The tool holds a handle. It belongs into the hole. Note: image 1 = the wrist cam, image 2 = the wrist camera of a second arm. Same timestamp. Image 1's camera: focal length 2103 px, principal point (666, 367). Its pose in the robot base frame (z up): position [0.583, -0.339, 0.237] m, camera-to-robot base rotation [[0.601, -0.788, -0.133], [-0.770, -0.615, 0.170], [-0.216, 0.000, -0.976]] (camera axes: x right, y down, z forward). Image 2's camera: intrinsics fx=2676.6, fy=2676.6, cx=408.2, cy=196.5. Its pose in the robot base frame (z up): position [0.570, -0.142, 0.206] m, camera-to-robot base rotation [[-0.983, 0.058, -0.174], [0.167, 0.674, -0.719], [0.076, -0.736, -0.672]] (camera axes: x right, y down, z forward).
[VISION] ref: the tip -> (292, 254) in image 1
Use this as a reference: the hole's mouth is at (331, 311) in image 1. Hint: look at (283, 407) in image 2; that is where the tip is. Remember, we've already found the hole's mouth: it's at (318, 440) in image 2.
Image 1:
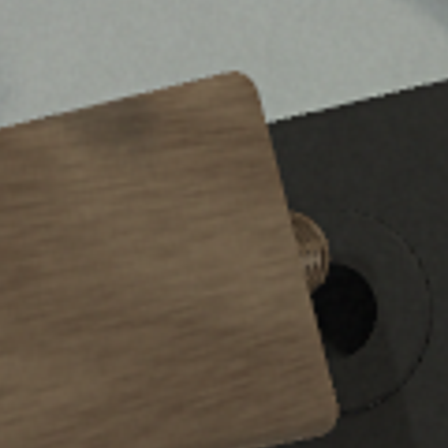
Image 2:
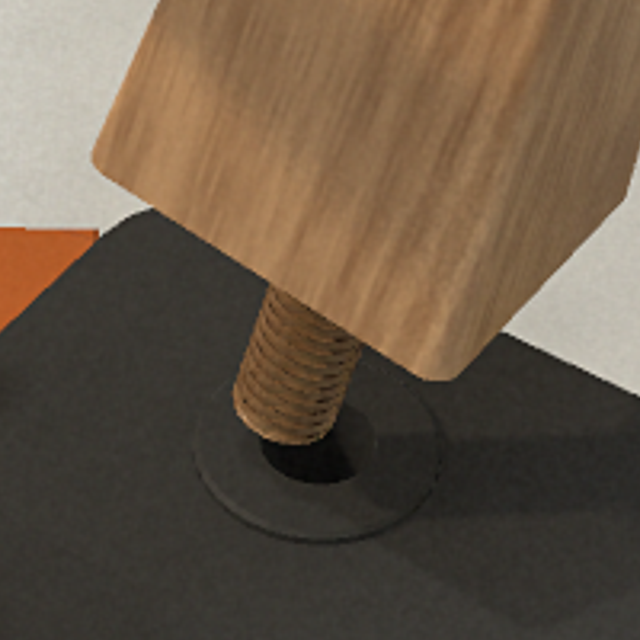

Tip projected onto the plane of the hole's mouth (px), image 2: (278, 477)

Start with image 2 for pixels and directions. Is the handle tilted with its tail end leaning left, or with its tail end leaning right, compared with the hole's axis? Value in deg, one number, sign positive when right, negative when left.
12

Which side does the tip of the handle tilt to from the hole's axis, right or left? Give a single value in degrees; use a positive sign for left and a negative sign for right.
12
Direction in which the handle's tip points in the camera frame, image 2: [-0.28, 0.73, 0.62]
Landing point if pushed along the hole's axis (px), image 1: (325, 258)

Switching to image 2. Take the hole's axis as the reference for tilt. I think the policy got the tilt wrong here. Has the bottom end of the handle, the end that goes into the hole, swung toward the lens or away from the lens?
toward

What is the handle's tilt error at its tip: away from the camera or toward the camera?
The tip is off by 2° toward the camera.
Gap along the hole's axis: 8 mm
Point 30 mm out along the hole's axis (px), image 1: (190, 301)
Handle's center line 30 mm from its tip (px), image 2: (394, 101)
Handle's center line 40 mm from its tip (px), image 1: (12, 315)
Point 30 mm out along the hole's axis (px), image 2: (341, 148)

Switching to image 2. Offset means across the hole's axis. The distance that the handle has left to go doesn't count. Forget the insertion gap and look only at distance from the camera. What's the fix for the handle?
Move it away from the camera.

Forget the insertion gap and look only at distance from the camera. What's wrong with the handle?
Too close to the camera.

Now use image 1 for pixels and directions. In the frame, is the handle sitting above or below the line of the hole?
Above

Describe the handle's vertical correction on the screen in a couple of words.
Move it down
